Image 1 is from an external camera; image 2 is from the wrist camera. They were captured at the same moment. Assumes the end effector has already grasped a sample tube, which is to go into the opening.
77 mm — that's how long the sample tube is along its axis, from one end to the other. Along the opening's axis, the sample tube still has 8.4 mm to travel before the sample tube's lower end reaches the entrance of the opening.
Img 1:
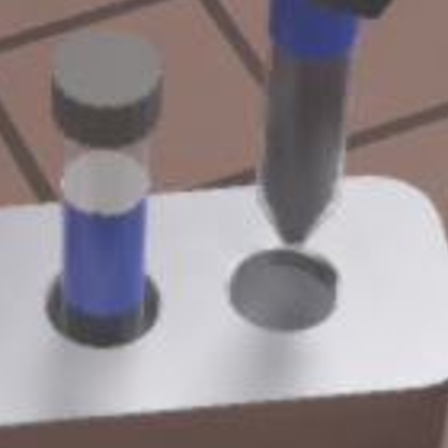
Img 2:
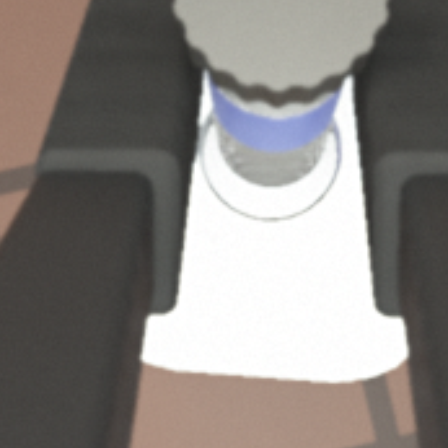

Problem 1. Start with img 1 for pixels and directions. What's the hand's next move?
It's lined up and straight, so push it straight in.
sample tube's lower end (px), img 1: (292, 242)
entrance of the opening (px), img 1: (283, 286)
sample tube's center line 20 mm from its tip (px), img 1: (303, 134)
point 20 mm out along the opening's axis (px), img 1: (293, 182)
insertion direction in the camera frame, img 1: [0.01, 0.70, 0.72]
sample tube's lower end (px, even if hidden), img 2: (271, 146)
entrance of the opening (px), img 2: (270, 149)
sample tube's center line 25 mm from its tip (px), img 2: (273, 109)
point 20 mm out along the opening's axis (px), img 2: (270, 122)
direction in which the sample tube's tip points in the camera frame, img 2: [0.00, 0.19, 0.98]
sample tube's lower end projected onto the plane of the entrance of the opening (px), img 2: (270, 156)
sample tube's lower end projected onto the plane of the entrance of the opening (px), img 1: (288, 285)
